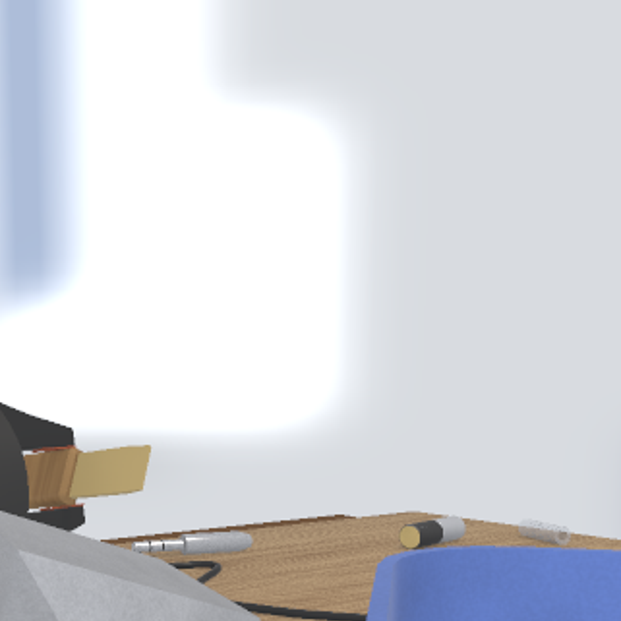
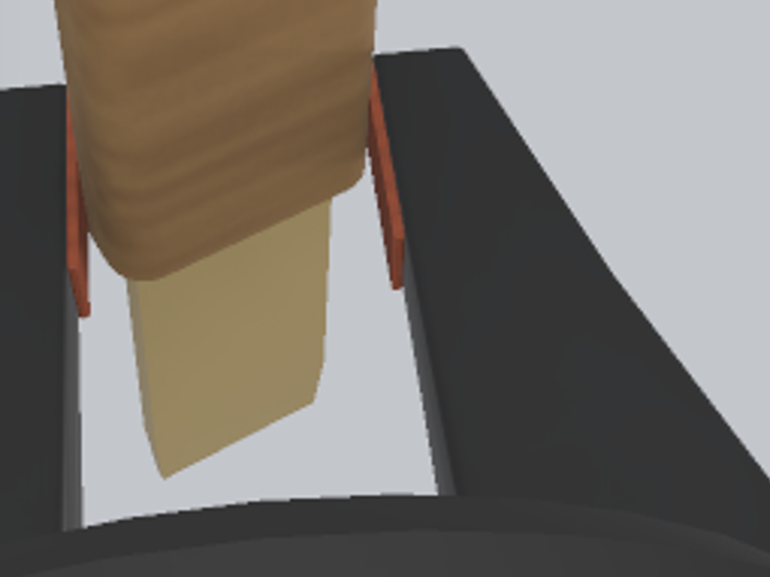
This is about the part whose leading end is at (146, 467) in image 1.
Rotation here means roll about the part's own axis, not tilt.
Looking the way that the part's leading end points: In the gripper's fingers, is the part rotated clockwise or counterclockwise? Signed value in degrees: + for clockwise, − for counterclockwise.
-25
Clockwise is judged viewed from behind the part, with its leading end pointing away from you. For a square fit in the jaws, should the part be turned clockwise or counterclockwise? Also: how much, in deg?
Clockwise, 25 deg
